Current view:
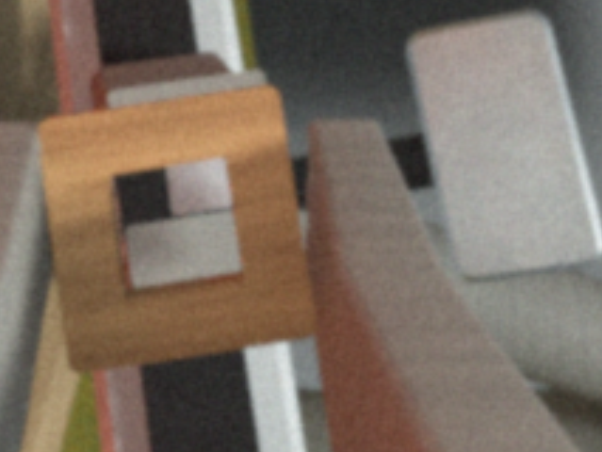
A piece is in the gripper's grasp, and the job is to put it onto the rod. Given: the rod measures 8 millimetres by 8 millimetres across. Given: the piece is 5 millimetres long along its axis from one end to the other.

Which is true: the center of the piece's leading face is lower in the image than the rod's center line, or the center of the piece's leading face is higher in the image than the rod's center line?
lower
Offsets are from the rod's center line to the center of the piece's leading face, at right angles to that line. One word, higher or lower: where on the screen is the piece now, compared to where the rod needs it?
lower
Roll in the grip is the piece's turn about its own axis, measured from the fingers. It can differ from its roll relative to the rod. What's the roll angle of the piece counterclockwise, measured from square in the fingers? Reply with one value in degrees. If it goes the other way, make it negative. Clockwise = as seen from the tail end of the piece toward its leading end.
8.2
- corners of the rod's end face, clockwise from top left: (162, 146), (228, 136), (239, 205), (172, 215)
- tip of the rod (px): (200, 175)
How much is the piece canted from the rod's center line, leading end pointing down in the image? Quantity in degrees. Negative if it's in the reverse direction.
-6.7
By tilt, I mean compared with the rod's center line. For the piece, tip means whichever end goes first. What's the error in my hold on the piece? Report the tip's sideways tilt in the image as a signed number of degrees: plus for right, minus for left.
-6.2°
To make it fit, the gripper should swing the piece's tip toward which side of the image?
Right
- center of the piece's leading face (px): (175, 220)
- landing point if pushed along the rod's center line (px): (190, 217)
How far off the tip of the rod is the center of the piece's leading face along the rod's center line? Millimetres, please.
Hard to tell when looking along the axis: about 6 to 22 mm. A look from the side would settle it.
